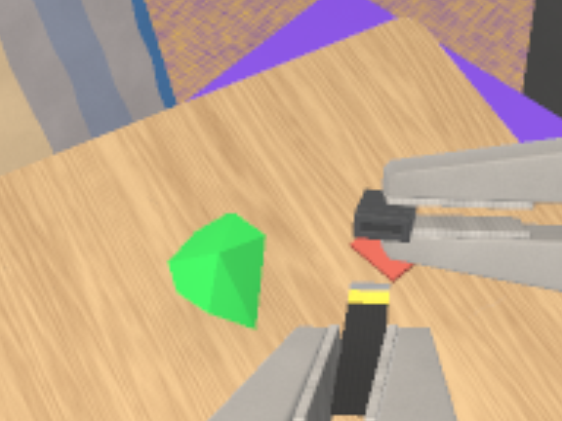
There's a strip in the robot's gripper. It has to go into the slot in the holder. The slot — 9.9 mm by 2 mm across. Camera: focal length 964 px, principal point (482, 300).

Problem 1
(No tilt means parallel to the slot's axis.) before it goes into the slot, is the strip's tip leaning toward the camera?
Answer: yes
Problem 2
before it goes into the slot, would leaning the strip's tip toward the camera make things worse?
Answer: yes
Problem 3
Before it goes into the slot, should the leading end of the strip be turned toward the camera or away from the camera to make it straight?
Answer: away
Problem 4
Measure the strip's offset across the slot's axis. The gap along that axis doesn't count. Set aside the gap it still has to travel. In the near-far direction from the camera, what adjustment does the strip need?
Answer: Move it nearer the camera.
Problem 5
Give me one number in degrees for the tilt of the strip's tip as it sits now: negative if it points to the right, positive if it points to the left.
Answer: +5°
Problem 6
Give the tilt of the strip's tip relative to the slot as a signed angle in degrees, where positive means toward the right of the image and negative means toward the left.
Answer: -5°
